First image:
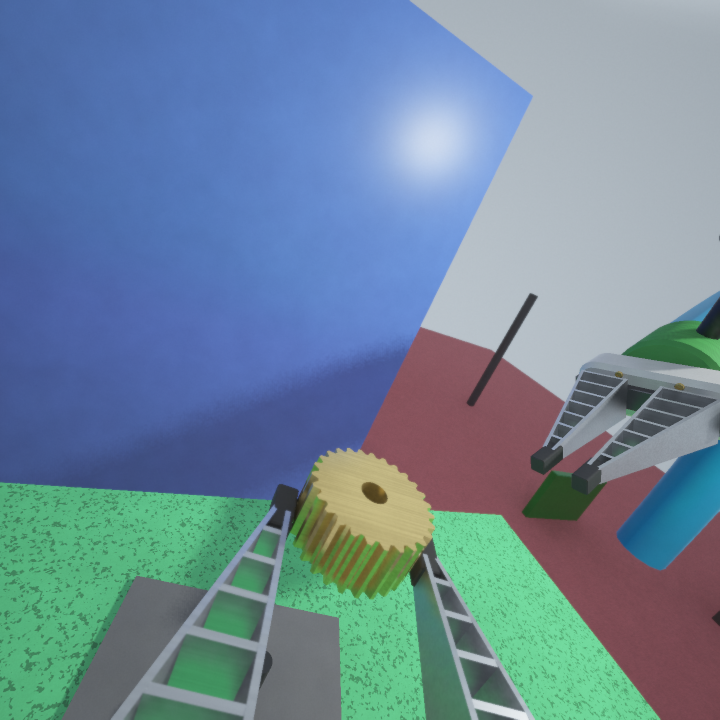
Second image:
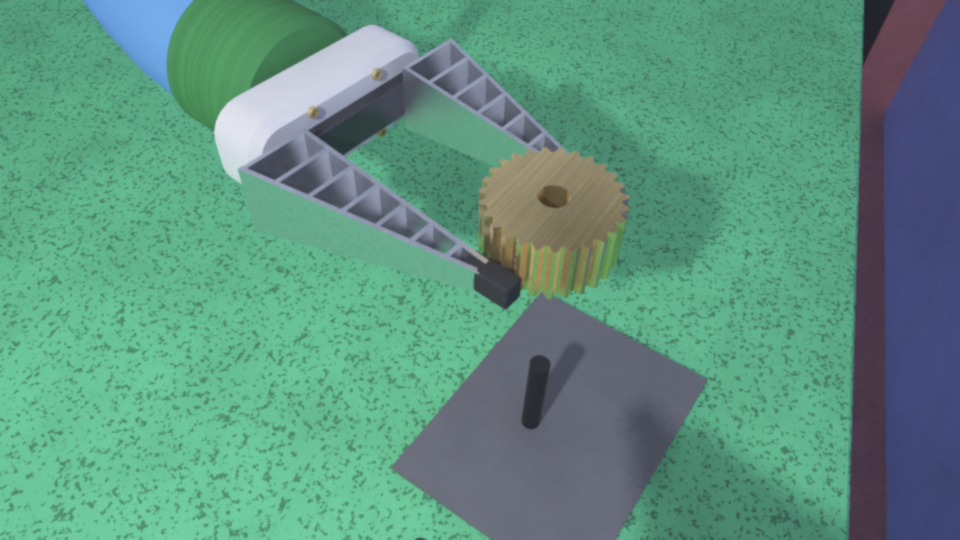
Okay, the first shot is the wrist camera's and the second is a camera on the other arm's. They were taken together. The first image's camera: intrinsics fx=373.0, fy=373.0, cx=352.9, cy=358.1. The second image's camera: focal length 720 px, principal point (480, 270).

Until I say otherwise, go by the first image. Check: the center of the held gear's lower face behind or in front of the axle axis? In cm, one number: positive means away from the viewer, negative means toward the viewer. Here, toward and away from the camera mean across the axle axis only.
0.31

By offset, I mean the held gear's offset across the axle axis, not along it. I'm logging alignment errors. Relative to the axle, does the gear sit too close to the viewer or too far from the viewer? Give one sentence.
It sits too far from the viewer.
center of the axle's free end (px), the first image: (262, 661)
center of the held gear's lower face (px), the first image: (349, 536)
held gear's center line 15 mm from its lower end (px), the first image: (365, 508)
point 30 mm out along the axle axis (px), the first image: (283, 620)
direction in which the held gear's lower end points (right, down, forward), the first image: [-0.40, 0.86, 0.33]
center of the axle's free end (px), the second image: (540, 363)
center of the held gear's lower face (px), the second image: (548, 243)
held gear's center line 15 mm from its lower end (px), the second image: (551, 213)
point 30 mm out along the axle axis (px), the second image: (546, 323)
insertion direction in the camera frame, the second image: [-0.03, 0.66, 0.75]
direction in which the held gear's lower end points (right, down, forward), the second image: [-0.01, 0.65, 0.76]
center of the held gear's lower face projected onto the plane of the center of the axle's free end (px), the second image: (528, 377)
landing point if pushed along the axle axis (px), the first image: (281, 665)
